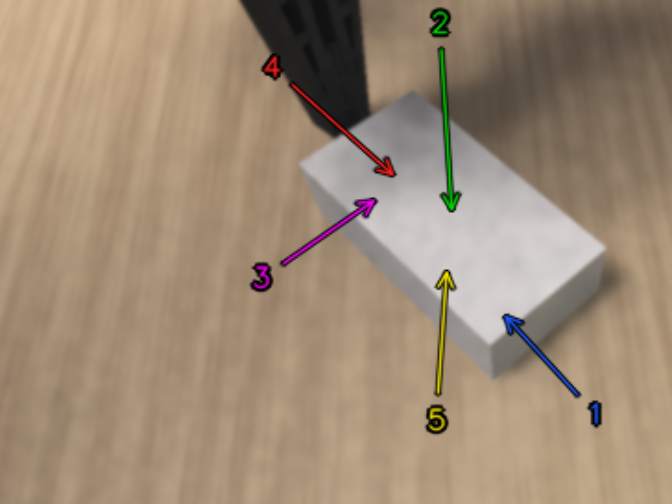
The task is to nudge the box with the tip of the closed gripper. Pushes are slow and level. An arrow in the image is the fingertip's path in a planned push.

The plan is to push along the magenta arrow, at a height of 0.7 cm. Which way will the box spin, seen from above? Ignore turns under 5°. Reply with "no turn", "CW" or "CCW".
CW
